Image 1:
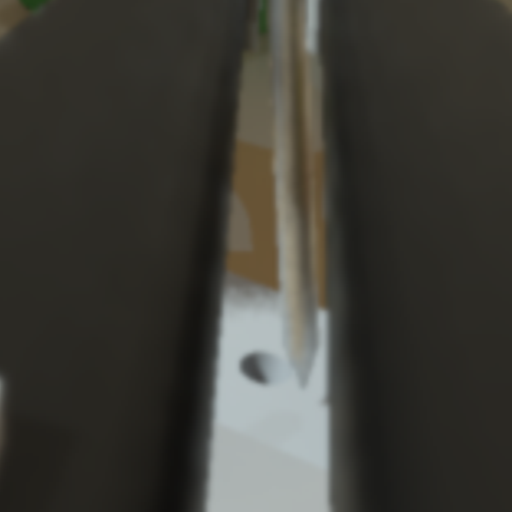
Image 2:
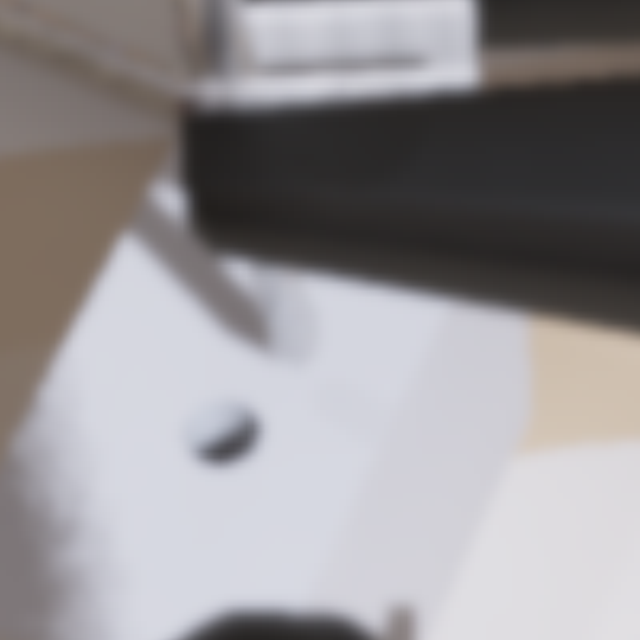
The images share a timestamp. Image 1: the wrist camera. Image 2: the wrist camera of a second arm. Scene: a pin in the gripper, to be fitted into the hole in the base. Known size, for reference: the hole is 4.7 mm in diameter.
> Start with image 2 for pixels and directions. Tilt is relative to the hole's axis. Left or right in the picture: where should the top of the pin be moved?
Right

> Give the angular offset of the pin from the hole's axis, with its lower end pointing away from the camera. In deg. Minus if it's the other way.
12

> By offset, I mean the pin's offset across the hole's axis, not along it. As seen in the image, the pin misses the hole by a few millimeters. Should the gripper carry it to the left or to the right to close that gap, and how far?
To the left, 5 mm

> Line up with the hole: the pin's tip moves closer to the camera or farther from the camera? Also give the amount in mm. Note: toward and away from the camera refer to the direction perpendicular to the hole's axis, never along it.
closer, 2 mm

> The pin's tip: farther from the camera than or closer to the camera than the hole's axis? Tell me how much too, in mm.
farther, 2 mm

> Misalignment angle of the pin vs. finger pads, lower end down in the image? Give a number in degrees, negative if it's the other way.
-5
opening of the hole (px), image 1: (265, 368)
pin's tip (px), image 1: (302, 388)
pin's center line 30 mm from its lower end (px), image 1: (290, 65)
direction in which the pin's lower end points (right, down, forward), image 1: [0.05, 0.96, 0.28]
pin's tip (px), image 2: (302, 367)
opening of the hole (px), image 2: (222, 432)
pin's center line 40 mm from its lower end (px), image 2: (230, 77)
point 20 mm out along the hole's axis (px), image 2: (191, 240)
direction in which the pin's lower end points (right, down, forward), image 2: [0.02, 0.31, 0.95]
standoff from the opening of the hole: 2 mm
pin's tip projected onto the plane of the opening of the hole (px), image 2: (304, 387)
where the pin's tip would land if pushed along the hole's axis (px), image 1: (298, 408)
